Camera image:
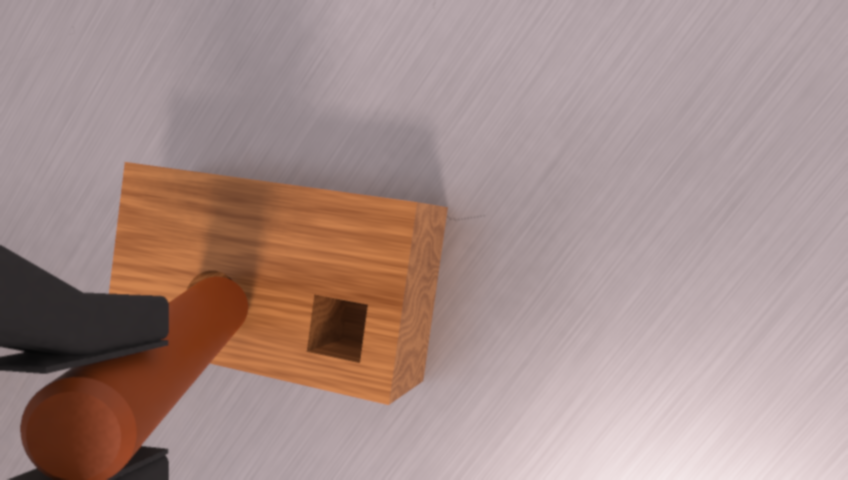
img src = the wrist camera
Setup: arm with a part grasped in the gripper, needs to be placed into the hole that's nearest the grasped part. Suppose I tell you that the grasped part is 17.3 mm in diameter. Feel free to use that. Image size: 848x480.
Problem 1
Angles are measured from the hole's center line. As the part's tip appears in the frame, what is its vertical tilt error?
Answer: Tip tilted up
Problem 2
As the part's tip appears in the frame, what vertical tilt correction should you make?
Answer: Tip tilted down
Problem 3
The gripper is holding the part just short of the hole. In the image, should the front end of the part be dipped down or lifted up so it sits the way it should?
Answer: down
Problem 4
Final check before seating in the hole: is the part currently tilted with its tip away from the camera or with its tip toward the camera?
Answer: It is tilted with its tip 19° away from the camera.
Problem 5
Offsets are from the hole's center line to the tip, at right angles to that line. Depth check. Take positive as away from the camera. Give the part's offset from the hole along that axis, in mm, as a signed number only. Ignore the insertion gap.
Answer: -4.6
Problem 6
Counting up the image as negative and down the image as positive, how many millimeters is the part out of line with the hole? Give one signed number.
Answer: +0.9 mm
